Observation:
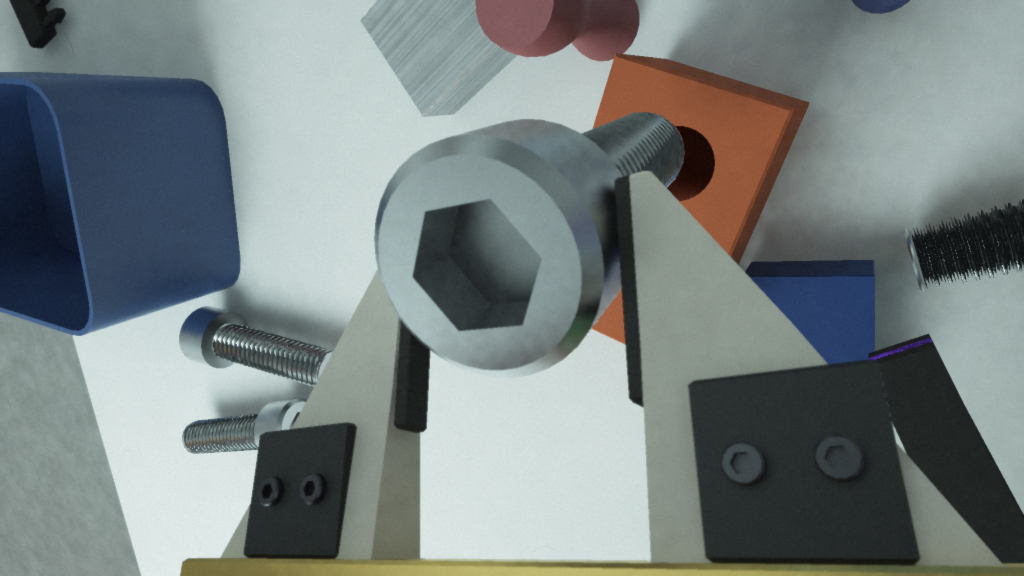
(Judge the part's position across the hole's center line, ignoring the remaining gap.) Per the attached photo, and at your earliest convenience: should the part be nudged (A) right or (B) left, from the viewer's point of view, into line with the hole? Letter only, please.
A

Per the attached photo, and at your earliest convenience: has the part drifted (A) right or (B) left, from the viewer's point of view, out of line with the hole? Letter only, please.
B

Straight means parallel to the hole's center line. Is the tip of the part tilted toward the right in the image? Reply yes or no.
no

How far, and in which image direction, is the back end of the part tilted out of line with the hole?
3.9° to the right

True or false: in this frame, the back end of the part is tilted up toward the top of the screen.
False

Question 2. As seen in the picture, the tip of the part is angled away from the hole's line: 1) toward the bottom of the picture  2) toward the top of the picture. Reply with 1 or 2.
2

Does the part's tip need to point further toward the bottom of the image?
Yes

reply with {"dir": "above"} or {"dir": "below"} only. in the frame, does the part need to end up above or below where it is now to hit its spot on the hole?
{"dir": "below"}
